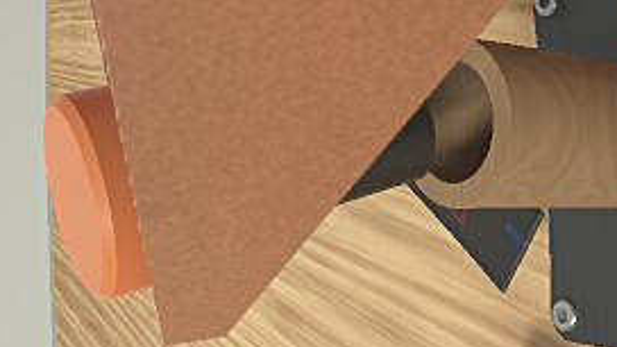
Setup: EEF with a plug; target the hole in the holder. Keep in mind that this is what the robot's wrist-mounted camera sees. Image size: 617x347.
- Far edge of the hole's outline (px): (412, 120)
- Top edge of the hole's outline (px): (451, 59)
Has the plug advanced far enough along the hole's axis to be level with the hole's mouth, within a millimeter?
No
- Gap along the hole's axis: 9 mm
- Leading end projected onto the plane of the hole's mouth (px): (461, 134)
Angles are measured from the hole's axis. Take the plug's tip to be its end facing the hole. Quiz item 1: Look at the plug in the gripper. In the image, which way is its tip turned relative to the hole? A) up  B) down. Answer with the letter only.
A
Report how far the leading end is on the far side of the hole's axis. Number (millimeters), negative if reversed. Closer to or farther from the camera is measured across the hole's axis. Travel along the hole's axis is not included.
-2
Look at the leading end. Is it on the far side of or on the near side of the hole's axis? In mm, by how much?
2 mm to the near side
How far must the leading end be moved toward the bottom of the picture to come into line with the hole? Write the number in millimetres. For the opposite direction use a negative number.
-2
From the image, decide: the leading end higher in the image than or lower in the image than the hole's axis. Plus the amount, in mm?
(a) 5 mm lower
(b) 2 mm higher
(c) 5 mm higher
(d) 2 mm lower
d
